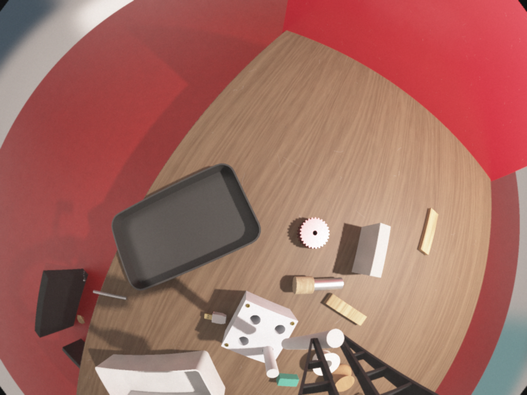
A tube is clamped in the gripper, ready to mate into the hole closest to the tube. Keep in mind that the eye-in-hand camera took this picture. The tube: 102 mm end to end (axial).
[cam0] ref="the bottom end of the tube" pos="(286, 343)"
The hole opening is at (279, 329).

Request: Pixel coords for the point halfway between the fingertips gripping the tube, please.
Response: (327, 338)
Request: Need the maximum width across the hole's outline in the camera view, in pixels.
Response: 11 px
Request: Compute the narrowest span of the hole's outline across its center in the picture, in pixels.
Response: 9 px
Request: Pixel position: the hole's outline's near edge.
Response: (278, 325)
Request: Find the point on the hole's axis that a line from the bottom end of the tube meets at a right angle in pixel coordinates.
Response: (285, 344)
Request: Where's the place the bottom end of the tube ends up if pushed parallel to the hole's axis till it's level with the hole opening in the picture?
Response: (280, 328)
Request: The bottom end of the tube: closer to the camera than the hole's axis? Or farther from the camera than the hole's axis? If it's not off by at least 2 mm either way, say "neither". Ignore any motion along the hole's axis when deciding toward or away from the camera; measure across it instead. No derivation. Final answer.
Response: neither
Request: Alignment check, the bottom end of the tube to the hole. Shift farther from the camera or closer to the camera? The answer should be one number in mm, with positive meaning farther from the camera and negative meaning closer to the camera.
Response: +0.6
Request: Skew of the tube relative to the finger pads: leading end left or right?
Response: Left
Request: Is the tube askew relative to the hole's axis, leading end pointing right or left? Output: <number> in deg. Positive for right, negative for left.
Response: -16.7
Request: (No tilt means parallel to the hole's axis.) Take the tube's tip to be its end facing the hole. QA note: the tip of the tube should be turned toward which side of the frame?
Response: Right
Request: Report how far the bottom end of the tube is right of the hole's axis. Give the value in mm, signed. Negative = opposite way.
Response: +1.0
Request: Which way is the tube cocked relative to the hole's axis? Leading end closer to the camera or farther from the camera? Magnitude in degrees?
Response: Farther, 24.0°
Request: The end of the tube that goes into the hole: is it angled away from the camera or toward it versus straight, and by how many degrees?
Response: Away from the camera, 24.0°
